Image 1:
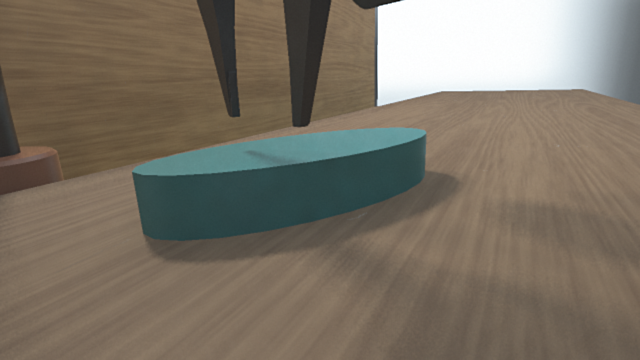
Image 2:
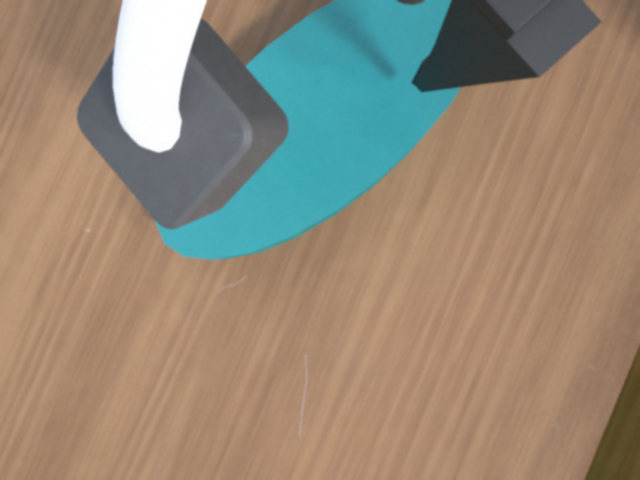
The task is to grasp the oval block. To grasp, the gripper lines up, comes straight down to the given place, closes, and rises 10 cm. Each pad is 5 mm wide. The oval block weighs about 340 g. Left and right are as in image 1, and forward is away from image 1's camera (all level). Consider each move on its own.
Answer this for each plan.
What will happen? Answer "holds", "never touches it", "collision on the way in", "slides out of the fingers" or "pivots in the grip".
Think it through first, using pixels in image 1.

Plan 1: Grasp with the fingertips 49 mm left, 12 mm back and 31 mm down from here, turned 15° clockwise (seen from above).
Open fingertips: [167, 174] and [163, 209]
Their height above the table: 19 mm
Way in: clear.
The fingers overlap it by 12 mm from their tips.
They meet a corner or a slope.
That's too steep for friction to hold.
Answer: slides out of the fingers

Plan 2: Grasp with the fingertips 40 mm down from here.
Open fingertips: [243, 183] and [301, 211]
Their height above the table: 10 mm
Way in: a finger hits the oval block at [242, 148].
Answer: collision on the way in
